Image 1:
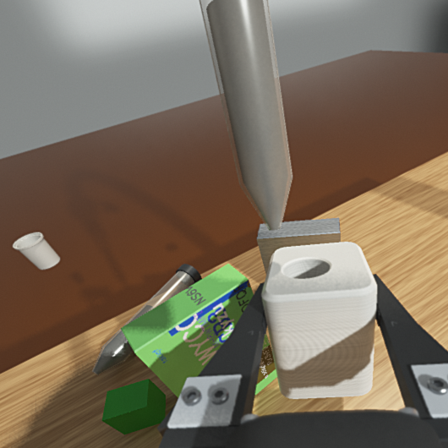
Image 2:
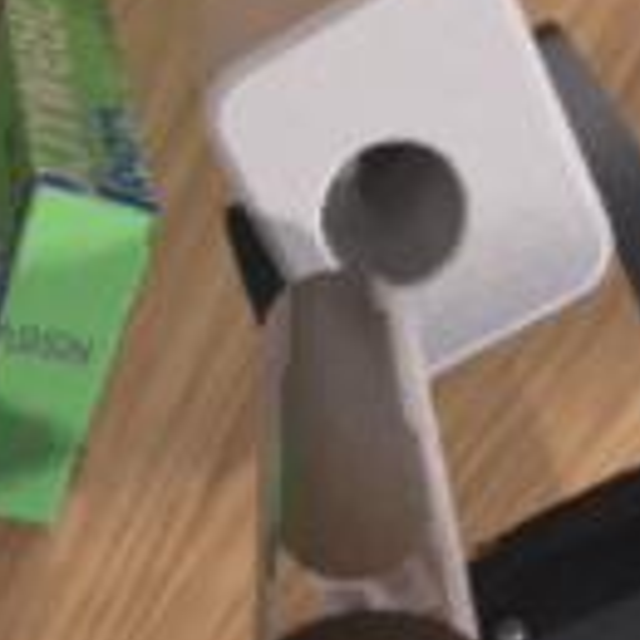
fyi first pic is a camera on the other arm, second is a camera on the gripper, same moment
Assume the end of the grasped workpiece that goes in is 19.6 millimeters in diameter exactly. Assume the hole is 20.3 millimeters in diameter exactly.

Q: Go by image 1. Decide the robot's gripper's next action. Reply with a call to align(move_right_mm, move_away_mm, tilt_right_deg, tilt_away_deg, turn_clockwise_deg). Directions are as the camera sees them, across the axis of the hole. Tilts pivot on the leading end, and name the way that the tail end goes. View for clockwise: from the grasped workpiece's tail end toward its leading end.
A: align(11.1, -0.8, 2, -3, 0)
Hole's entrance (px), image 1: (306, 267)
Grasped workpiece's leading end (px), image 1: (274, 228)
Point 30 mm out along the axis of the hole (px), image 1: (299, 193)
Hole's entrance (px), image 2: (393, 217)
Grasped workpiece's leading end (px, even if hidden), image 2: (334, 302)
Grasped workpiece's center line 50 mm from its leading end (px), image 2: (347, 449)
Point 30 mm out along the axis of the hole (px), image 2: (421, 291)
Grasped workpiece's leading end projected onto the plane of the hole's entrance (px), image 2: (323, 258)
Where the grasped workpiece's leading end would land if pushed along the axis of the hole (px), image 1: (280, 269)

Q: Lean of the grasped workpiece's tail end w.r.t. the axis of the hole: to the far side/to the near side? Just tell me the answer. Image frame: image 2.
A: Near side

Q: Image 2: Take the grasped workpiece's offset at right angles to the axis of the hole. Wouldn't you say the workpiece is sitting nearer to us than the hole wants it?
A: No
